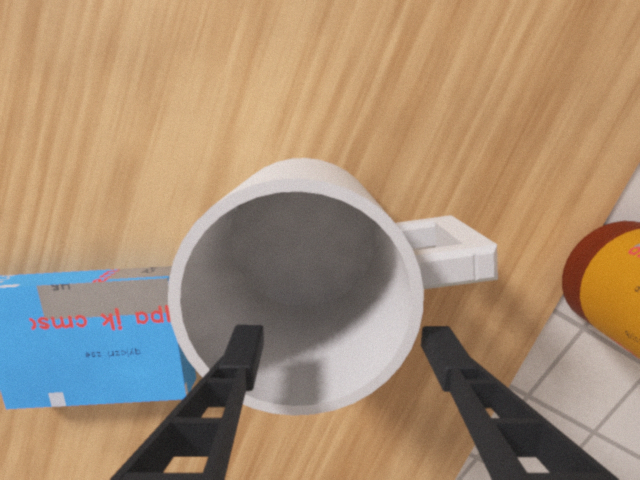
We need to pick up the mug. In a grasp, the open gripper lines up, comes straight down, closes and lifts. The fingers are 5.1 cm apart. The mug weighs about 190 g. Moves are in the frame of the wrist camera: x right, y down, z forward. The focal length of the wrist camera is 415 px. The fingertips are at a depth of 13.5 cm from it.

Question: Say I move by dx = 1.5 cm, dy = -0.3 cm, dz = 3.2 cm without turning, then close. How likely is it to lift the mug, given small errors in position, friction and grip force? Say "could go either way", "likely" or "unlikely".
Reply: likely

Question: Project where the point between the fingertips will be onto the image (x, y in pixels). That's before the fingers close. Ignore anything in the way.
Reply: (375, 309)

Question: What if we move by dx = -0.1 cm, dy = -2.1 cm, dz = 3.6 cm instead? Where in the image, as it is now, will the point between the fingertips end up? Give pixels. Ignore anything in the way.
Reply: (335, 263)

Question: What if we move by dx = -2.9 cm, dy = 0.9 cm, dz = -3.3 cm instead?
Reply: (232, 404)

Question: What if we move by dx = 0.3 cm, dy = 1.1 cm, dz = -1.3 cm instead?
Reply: (354, 384)

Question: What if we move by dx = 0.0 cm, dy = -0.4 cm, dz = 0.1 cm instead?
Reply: (342, 322)
